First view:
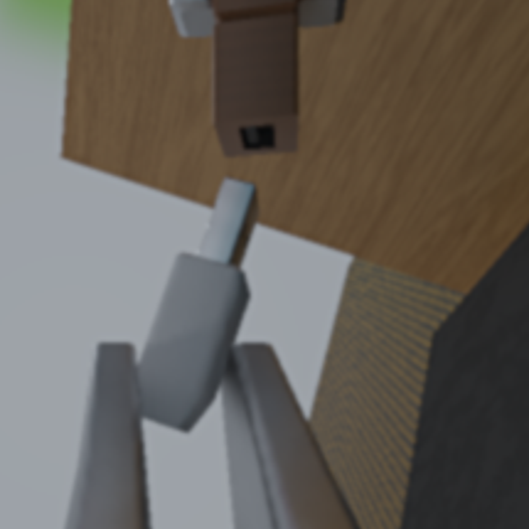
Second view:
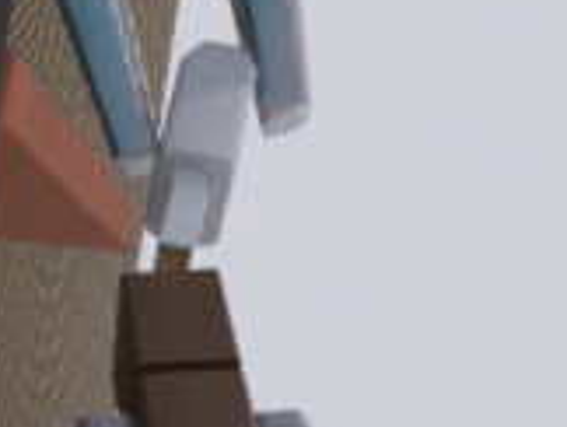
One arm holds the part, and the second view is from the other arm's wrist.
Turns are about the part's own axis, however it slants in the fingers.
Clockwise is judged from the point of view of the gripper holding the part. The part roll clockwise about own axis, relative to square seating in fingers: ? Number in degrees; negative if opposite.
-18.5
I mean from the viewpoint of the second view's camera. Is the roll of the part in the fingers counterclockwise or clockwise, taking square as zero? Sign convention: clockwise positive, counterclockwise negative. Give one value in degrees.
18.5
